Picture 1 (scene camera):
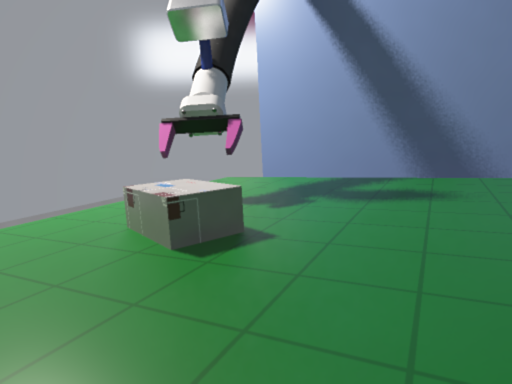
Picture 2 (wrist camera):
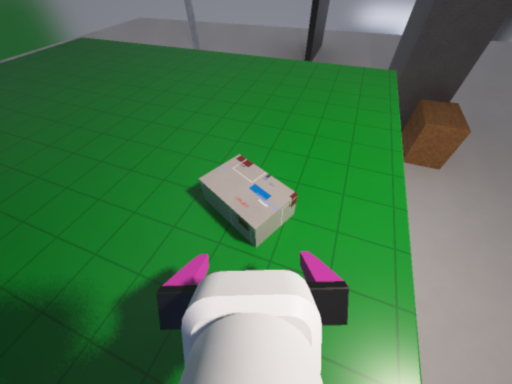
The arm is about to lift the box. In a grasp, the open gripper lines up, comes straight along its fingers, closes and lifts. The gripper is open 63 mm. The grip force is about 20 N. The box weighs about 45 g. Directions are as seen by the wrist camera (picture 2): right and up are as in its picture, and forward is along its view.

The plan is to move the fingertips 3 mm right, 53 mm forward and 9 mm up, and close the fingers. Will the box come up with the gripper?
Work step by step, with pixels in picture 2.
Open fingertips: (223, 232) and (291, 230)
Their height above the table: 22 mm
Way in: clear.
The fingers overlap it by 10 mm from their tips.
They meet a corner or a slope.
That's too steep for friction to hold.
Answer: No

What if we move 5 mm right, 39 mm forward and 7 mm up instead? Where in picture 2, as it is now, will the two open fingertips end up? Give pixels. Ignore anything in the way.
(224, 237) and (296, 235)

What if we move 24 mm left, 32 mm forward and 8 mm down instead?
(188, 258) and (263, 256)

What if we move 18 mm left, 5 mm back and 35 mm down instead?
(179, 314) and (273, 312)

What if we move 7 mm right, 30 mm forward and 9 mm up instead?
(224, 237) and (300, 235)

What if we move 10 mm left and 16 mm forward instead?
(199, 253) and (282, 251)

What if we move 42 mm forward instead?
(218, 245) and (290, 243)

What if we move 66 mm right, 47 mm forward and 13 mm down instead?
(293, 258) and (362, 256)
